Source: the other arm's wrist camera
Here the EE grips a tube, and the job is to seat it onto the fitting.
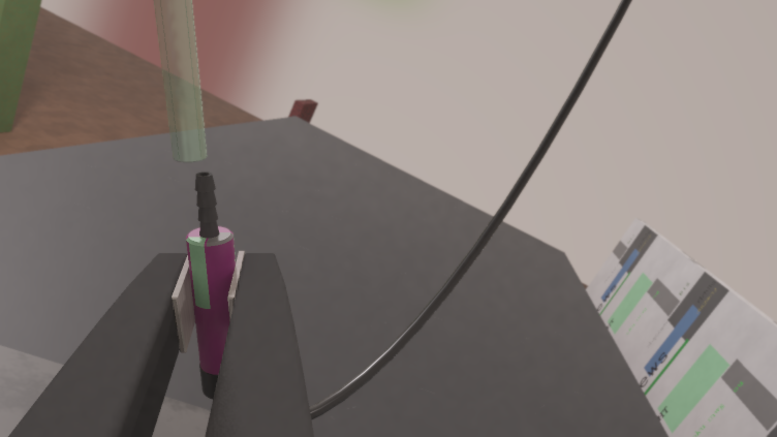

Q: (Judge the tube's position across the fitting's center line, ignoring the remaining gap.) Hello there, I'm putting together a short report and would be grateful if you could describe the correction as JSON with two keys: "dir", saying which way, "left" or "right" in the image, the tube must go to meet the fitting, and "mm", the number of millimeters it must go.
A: {"dir": "right", "mm": 2.6}

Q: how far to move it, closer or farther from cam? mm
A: closer, 5.0 mm
